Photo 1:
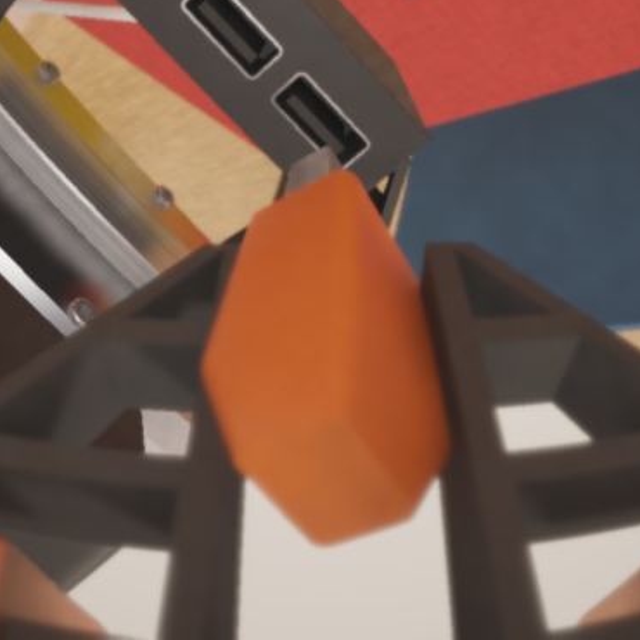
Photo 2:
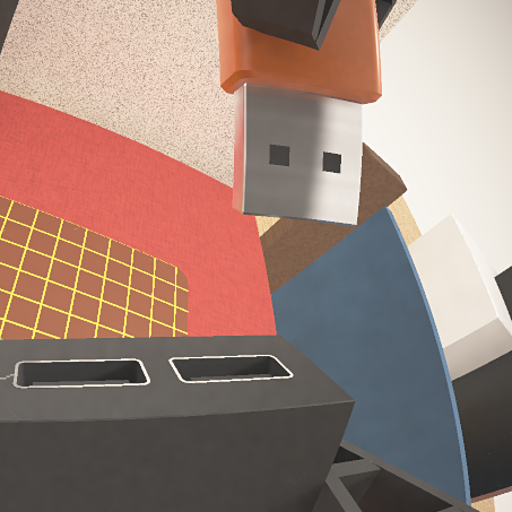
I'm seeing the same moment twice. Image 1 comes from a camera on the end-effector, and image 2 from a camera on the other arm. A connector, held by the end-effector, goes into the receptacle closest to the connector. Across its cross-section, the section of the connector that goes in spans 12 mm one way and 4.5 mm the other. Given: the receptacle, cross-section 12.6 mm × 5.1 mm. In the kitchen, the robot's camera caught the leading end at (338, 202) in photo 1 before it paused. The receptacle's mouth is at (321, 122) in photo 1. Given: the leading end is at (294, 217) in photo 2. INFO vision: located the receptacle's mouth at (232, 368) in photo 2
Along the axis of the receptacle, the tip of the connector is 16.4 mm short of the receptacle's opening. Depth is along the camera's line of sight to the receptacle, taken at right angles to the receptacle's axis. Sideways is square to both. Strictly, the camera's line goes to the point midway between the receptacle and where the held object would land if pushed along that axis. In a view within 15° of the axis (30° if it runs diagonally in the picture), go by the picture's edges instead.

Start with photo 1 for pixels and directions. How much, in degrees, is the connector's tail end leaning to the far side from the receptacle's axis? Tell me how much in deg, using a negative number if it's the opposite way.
-1

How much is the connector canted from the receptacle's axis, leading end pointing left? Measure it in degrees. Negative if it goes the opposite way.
-1

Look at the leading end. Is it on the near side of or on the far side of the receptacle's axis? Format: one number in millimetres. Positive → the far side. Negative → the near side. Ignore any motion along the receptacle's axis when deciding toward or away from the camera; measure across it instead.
3.8

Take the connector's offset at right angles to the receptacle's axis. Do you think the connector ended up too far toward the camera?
No

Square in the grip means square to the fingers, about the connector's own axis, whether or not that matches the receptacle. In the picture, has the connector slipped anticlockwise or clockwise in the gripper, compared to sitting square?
anticlockwise

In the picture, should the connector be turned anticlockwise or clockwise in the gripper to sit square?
clockwise

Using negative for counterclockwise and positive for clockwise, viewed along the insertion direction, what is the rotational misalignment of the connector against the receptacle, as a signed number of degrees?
+13°

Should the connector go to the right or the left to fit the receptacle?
It should go to the left.

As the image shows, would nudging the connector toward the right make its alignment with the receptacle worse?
Yes
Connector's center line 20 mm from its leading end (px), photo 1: (335, 303)
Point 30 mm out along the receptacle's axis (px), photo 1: (314, 225)
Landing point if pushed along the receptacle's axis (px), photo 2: (270, 370)
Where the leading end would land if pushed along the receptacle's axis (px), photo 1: (337, 151)
